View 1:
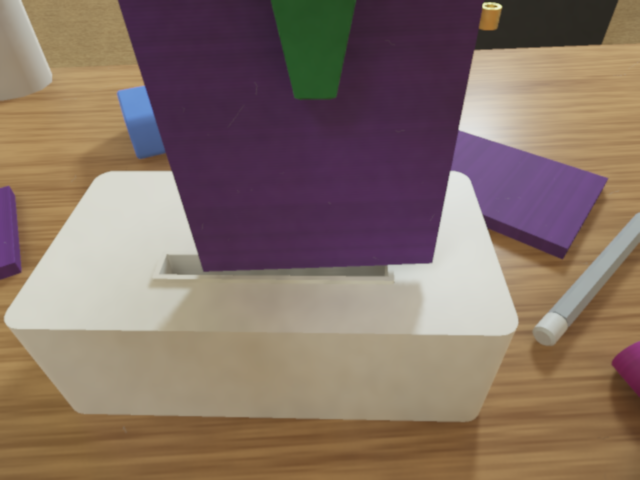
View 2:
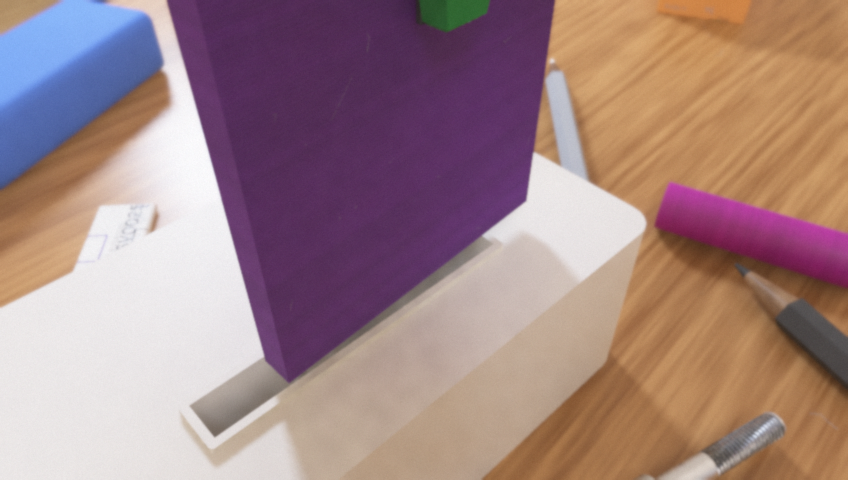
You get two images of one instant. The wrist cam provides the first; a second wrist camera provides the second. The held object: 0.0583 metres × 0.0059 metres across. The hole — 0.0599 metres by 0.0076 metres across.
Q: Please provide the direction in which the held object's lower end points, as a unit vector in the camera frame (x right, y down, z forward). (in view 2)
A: [0.00, 0.71, 0.70]
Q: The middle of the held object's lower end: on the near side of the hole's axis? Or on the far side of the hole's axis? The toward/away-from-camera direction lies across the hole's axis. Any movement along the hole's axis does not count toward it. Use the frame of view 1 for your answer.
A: Near side
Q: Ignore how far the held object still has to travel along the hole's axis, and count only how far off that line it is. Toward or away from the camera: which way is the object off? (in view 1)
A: Toward the camera
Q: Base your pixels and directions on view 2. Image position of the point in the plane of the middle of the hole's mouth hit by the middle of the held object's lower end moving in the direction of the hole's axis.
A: [411, 283]
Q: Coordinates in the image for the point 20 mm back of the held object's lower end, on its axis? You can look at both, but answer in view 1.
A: [314, 199]
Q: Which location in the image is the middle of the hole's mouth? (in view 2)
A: [358, 315]
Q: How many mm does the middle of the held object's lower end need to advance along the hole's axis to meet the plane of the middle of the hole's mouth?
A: 2.8 mm
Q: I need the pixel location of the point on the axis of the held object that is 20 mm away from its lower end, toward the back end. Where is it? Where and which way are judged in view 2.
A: [409, 185]
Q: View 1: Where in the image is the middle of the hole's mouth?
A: [274, 265]
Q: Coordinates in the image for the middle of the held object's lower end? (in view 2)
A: [410, 272]
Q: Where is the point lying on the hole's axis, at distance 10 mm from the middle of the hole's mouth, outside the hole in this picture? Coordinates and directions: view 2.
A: [353, 274]
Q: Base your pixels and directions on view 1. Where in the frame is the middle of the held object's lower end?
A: [317, 259]
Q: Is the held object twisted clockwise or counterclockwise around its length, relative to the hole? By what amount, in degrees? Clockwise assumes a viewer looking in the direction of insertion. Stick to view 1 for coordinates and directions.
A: 3° counterclockwise
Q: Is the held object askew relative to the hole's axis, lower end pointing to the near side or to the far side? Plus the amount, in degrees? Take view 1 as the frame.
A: 1° to the far side
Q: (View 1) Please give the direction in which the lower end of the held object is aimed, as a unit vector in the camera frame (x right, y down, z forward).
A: [0.04, 0.72, 0.70]
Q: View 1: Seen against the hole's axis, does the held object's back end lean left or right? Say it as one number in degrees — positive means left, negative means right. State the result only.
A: 1
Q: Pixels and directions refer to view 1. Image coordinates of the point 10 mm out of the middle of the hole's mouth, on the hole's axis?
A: [270, 237]
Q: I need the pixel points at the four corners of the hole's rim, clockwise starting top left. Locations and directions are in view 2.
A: [188, 405], [465, 224], [493, 243], [214, 438]
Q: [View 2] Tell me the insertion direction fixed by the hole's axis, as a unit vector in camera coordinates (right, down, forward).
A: [0.01, 0.73, 0.68]
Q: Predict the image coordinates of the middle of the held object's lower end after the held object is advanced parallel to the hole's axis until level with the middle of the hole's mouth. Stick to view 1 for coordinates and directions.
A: [317, 267]
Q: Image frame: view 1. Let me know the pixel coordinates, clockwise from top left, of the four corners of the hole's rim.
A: [166, 254], [386, 255], [388, 276], [158, 274]
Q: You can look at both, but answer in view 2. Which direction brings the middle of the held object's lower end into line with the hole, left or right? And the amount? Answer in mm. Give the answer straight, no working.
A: 9.6 mm left
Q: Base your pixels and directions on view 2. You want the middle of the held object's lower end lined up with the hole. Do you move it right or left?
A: Left
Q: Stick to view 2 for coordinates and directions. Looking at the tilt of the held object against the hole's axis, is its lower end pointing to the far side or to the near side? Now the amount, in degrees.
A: 1° to the far side
